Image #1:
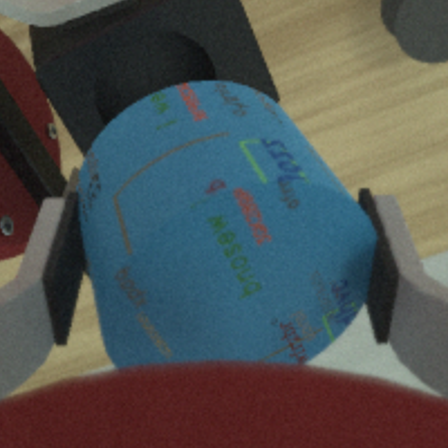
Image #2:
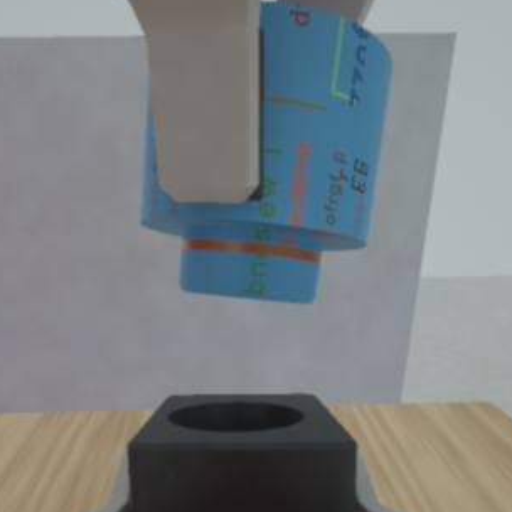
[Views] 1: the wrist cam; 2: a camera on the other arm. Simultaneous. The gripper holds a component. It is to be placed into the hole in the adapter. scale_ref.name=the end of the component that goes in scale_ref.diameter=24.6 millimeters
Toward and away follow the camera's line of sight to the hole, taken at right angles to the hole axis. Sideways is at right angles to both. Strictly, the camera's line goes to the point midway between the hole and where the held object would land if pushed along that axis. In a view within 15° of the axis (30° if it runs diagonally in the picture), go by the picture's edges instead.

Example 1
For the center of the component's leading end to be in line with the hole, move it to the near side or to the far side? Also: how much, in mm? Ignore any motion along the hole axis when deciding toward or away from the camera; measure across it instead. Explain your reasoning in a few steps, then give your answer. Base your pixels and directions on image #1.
Image #1: leading end at (177, 150), hole at (157, 90)
Image #2: leading end at (246, 297), hole at (236, 414)
Let g be the gap along the axis, d the offset away from image #1's camera, and s the offset to the right in image #1
s ≈ -2.5 mm
In image #1 it looks 11.1 mm out along the axis: 0.42 g + 0.91 d + 0.02 s = 11.1
In image #2 it looks 21.1 mm out along the axis: 0.98 g + 0.01 d + 0.21 s = 21.1
Solving: g = 22.0 mm, d = 2.1 mm
Final answer: Near side, 2.1 mm
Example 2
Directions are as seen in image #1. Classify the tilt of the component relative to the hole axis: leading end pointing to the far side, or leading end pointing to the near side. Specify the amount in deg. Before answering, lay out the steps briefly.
If it were straight, the component would be seen about 30° from end-on
It's seen about 37° from end-on
Its back end leans 37 - 30 = 7° to the far side, so its leading end points to the near side
Final answer: Near side, 7°
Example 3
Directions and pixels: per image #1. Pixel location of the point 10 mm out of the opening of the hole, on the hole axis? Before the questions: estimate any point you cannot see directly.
(168, 108)
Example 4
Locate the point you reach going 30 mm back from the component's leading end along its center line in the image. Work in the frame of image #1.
(230, 264)
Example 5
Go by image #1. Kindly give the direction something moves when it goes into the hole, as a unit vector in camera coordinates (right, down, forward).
[-0.28, -0.39, 0.88]
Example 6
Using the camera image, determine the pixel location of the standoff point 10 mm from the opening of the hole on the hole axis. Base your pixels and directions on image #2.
(235, 363)
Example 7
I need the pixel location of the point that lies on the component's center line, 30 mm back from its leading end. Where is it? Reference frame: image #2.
(265, 116)
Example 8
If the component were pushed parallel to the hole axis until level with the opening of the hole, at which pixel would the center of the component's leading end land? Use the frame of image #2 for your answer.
(247, 417)
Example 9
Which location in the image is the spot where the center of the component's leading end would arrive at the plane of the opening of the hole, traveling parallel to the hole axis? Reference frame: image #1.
(151, 104)
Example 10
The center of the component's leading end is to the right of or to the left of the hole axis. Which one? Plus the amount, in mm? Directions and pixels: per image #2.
Right, 2.1 mm
